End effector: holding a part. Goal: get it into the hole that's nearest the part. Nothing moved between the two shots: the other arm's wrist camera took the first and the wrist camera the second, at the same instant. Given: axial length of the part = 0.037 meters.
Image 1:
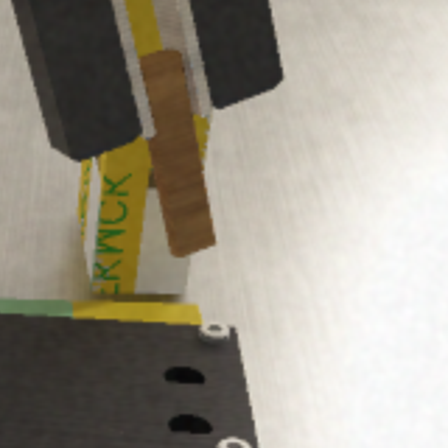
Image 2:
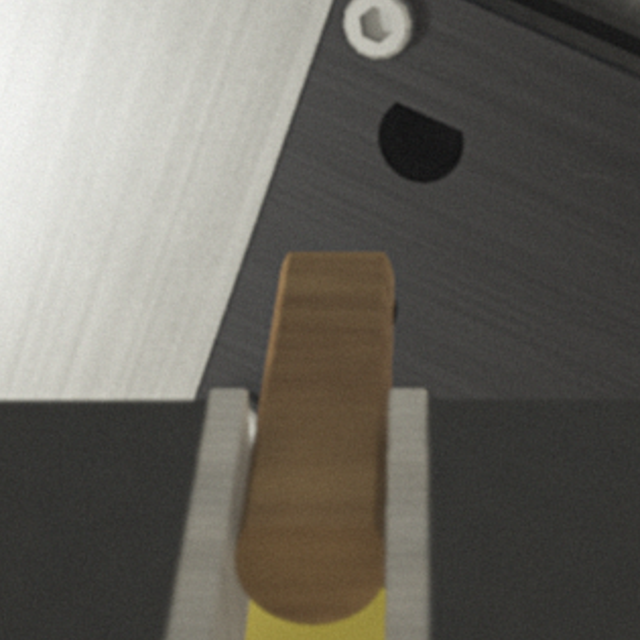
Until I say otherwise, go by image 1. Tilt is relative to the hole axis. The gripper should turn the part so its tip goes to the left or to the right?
So the tip goes to the left.
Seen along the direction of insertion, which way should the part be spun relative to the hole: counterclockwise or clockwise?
It should be spun clockwise.
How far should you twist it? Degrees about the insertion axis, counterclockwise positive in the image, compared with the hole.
-20.1
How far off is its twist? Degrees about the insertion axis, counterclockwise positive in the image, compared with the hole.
+20.1
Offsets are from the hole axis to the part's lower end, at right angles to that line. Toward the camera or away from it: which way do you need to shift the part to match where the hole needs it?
Away
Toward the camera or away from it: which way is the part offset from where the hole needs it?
Toward
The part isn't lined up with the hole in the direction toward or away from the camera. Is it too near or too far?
Too near
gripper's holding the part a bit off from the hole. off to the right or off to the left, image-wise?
to the left
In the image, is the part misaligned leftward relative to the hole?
Yes
